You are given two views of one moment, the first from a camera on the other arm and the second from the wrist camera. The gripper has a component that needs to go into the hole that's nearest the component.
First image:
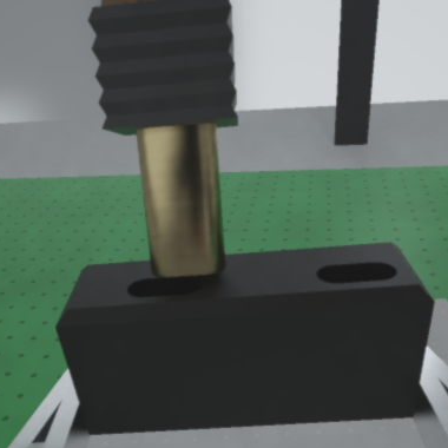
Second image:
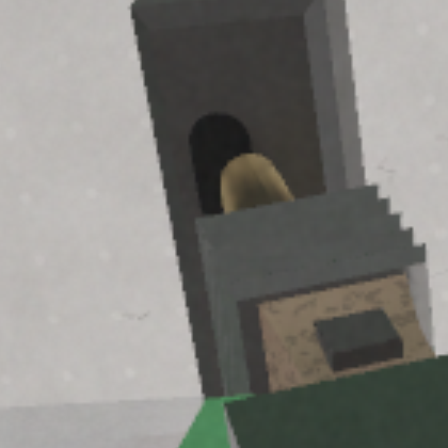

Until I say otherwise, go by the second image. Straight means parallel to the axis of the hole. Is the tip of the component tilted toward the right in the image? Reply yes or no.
no
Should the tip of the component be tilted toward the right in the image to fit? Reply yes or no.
yes
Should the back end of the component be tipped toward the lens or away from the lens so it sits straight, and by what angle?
Away from the lens, 7°
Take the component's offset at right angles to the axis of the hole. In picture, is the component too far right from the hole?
Yes
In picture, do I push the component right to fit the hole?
No
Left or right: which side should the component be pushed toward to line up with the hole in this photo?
left
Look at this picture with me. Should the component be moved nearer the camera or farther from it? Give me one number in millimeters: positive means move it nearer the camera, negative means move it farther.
+2.4 mm
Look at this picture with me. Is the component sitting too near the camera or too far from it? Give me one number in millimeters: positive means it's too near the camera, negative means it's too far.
-2.4 mm
